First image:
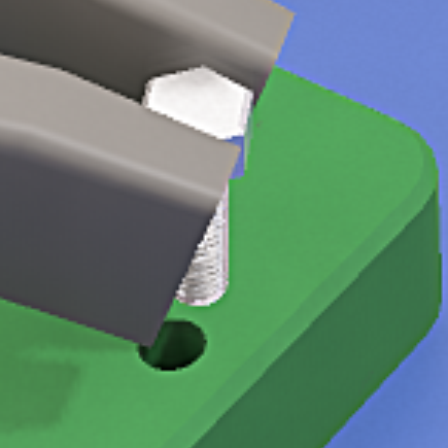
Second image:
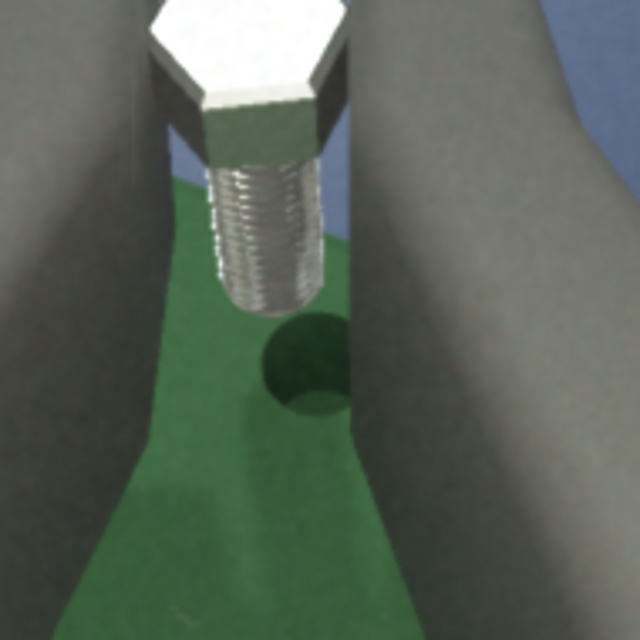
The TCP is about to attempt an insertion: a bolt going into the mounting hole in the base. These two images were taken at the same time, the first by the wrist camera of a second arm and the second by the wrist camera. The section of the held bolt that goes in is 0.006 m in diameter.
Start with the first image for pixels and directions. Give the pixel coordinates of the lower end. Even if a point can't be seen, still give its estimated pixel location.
[197, 284]
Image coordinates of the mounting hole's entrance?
[172, 344]
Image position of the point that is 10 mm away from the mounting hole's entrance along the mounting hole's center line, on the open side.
[158, 274]
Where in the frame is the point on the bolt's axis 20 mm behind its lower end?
[195, 132]
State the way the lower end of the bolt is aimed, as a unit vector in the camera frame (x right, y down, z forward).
[-0.06, 0.63, 0.77]
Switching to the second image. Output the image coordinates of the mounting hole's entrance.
[317, 363]
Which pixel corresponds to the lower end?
[273, 276]
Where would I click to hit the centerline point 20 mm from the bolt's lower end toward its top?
[252, 64]
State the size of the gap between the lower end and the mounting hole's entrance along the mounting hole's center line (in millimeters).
6 mm
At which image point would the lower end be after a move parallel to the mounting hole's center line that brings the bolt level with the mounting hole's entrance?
[277, 322]
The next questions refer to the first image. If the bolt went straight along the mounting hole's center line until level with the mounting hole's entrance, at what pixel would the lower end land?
[204, 330]
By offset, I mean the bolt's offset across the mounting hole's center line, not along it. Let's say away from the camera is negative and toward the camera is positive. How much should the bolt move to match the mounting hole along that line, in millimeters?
+1 mm
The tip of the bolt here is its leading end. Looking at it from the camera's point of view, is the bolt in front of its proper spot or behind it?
behind
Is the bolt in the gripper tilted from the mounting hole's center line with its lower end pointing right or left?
left
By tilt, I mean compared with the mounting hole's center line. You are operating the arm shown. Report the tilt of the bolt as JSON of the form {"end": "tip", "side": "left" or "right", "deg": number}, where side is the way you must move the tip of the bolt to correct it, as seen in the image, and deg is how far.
{"end": "tip", "side": "right", "deg": 6}
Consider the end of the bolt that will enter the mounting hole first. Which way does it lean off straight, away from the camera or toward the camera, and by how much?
Away from the camera, 2°
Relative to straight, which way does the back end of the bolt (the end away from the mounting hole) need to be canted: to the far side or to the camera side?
Far side
